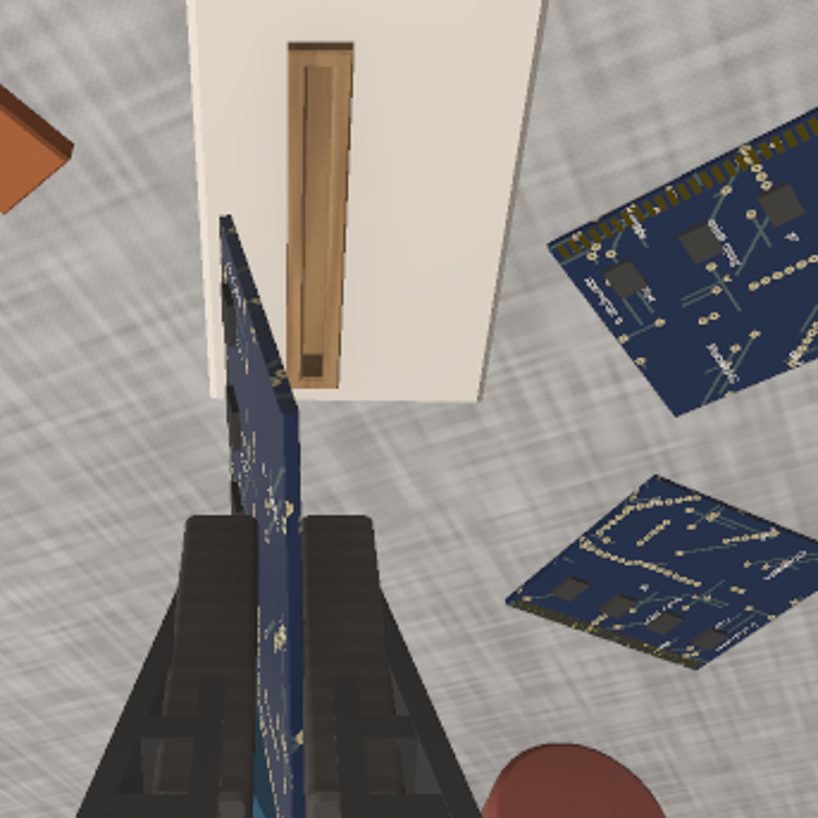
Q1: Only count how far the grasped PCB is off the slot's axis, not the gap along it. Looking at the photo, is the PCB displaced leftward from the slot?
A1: Yes
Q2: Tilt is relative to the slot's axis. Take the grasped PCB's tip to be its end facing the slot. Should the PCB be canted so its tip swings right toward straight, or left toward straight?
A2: Right
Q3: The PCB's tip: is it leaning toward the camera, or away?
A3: away
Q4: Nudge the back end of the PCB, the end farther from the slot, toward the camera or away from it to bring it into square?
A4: Away from it
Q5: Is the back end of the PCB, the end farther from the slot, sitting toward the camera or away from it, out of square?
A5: Toward the camera
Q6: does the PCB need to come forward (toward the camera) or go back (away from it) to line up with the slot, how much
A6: forward, 8.4 mm
